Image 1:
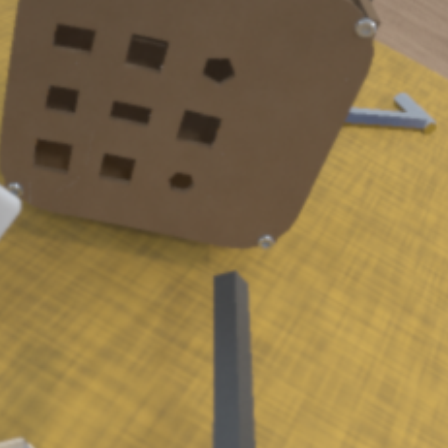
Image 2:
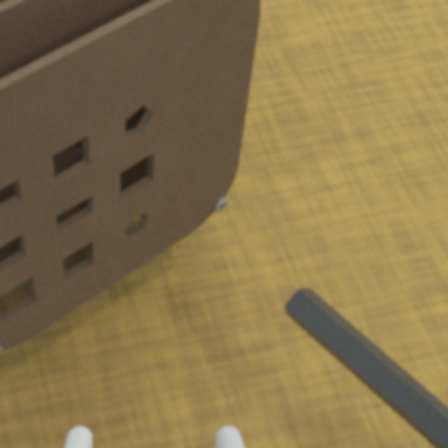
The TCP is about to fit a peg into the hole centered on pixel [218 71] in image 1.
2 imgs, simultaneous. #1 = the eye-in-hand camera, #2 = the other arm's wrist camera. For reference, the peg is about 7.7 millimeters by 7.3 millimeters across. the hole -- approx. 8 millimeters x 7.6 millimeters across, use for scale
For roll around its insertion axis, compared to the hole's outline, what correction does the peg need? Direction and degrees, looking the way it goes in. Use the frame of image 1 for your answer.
Clockwise 17°
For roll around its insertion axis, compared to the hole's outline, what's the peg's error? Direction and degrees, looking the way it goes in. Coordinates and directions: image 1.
Counterclockwise 17°
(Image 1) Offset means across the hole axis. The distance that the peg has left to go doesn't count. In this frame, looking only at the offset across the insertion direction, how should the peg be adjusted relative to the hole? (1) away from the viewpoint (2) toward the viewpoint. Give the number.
2
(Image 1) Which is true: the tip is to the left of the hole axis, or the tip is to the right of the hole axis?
right
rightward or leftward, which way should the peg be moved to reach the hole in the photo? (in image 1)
leftward
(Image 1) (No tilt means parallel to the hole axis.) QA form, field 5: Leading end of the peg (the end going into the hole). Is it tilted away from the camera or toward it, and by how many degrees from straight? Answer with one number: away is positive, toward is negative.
3°
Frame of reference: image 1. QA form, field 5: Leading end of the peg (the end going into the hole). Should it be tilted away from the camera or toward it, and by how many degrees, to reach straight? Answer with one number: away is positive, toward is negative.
-3°
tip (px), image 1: (229, 284)
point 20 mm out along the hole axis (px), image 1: (217, 111)
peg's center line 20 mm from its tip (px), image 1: (230, 351)
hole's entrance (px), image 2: (137, 122)
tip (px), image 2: (296, 300)
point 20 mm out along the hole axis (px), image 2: (203, 180)
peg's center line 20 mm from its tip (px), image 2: (365, 361)
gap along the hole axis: 40 mm
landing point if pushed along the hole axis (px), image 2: (174, 188)
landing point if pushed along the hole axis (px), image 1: (229, 178)
